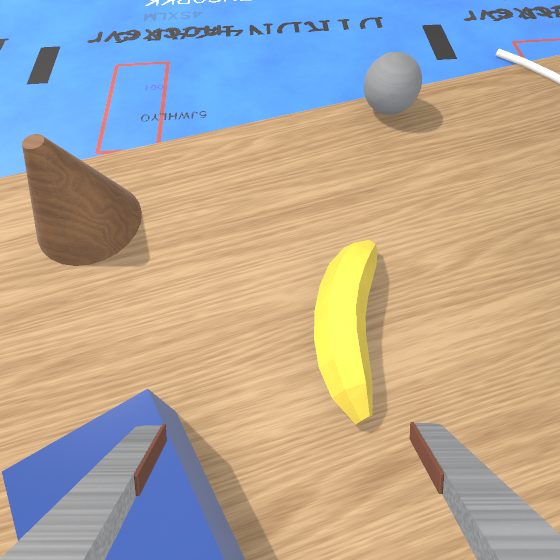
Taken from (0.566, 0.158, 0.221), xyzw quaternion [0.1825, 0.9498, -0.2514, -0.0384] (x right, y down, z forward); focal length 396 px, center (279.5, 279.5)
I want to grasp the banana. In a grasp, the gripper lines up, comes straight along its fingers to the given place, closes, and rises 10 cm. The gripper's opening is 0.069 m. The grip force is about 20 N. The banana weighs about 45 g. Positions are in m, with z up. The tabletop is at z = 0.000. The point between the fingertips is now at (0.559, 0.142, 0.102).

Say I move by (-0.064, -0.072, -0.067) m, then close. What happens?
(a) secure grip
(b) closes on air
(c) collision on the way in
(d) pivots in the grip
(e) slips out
b
